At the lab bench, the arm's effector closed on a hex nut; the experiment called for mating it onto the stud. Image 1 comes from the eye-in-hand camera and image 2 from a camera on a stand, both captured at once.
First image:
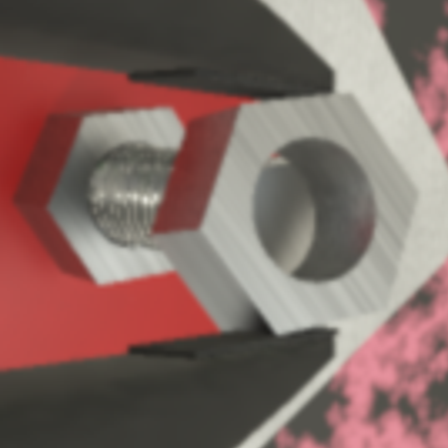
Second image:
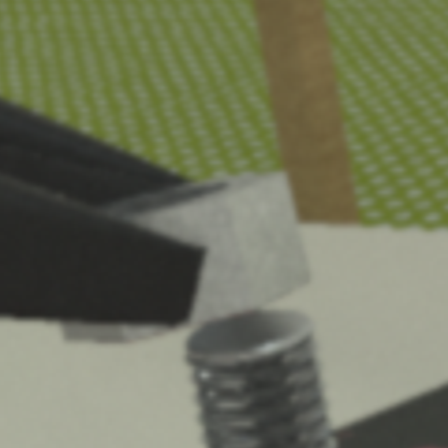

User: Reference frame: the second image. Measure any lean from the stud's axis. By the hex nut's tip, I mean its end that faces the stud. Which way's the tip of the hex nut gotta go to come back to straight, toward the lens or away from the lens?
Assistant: Away
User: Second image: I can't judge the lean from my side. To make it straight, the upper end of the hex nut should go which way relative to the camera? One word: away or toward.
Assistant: toward
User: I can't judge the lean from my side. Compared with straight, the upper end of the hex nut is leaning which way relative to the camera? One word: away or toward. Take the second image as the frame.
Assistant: away
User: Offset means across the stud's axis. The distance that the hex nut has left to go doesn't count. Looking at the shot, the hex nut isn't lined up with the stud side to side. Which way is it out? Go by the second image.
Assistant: Left
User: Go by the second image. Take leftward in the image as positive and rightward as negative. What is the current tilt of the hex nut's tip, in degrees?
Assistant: -4°
